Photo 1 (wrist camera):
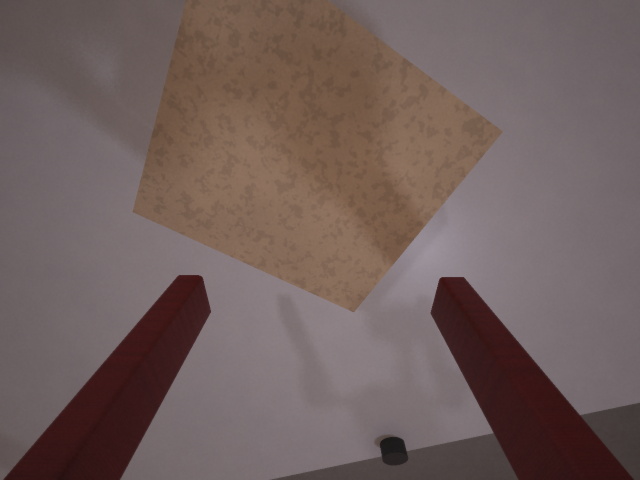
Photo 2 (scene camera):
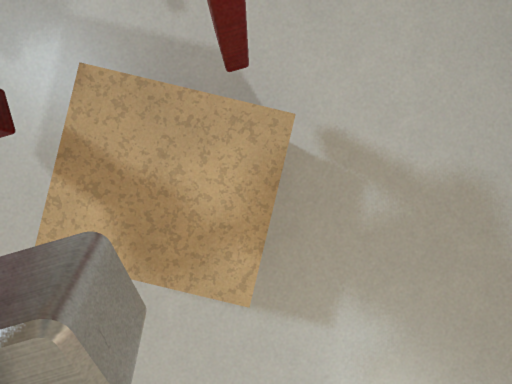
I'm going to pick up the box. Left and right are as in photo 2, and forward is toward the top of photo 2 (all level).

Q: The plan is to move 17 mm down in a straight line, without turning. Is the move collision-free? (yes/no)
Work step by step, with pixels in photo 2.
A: Path of the gripper's tip: [116, 81] to [129, 92]
Height above the table: 81 mm to 65 mm
Nothing is in the way.
Answer: yes
